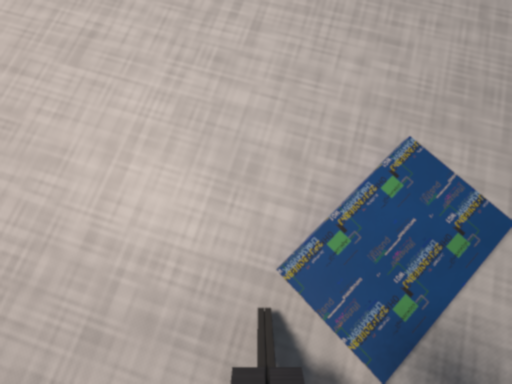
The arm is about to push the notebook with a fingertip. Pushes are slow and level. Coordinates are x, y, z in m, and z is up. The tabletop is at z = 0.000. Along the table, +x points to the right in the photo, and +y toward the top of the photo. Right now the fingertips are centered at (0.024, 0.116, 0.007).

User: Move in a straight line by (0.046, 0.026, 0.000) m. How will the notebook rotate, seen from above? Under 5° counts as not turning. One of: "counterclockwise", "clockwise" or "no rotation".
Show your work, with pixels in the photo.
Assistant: The push goes from (264, 323) to (334, 279).
In the photo, it goes mostly right.
The center of mass is at (393, 246).
The push's line passes through the center of mass.
Pushing right, through the center of mass, slides it with almost no turn.
Answer: no rotation

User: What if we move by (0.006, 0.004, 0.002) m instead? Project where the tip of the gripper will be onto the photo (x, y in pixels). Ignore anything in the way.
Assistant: (274, 317)

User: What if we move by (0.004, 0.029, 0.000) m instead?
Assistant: (269, 275)

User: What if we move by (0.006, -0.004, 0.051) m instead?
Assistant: (281, 365)
